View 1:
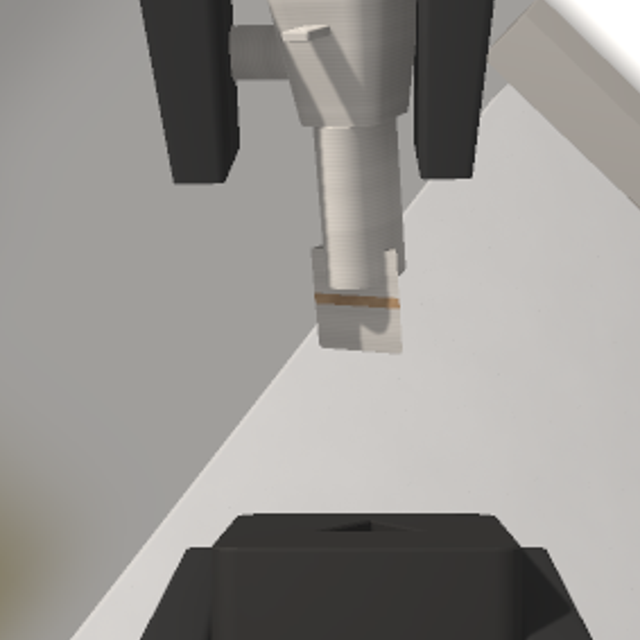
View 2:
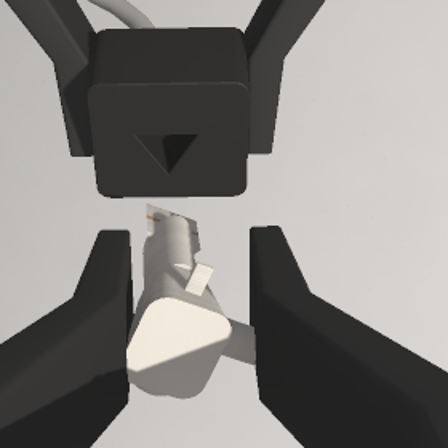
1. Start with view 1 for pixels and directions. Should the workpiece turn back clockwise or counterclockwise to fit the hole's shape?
counterclockwise

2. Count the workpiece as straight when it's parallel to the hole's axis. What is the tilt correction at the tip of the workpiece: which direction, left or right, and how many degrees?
Left, 4°

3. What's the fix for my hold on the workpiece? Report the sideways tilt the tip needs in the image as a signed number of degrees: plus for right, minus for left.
-4°

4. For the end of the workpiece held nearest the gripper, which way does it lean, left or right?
left

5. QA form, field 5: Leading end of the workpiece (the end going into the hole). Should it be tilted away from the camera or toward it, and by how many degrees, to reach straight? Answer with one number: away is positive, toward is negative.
-19°
